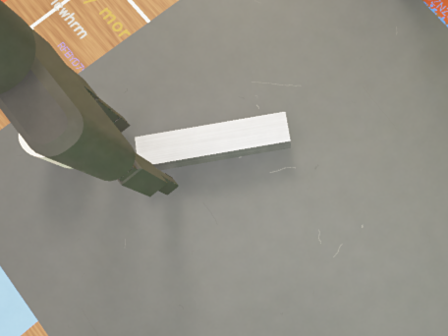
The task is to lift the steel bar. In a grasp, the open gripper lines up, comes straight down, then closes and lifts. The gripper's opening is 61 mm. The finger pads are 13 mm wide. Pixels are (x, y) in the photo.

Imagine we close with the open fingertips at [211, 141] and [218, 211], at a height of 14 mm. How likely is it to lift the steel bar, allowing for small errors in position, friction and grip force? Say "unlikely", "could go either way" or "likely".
unlikely
